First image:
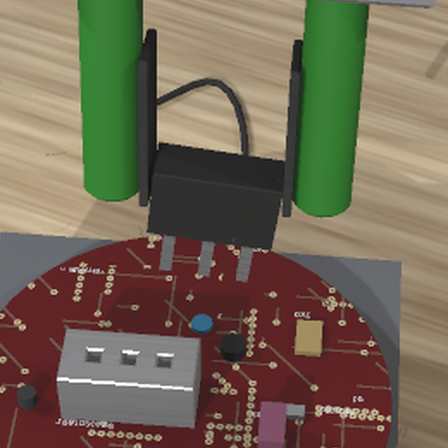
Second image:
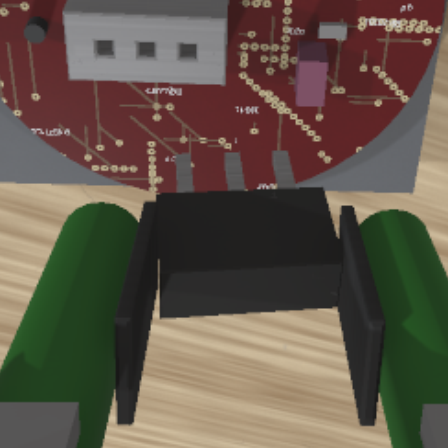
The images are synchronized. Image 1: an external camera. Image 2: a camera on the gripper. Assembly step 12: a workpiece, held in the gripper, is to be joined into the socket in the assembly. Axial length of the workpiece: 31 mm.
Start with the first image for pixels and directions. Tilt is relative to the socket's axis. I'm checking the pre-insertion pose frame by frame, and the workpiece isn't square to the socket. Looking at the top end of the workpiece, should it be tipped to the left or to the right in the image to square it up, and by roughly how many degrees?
To the left, about 6°
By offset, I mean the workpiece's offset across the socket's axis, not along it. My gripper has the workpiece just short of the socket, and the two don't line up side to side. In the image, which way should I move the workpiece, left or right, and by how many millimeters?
Left, 16.9 mm
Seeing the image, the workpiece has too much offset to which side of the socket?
The right
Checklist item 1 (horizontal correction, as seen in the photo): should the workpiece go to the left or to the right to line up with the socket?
Left
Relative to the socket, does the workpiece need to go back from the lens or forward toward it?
Back from the lens, 3.6 mm.
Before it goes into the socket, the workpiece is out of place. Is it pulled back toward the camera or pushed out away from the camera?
Pulled back
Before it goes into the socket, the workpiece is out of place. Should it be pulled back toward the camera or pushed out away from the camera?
Pushed out
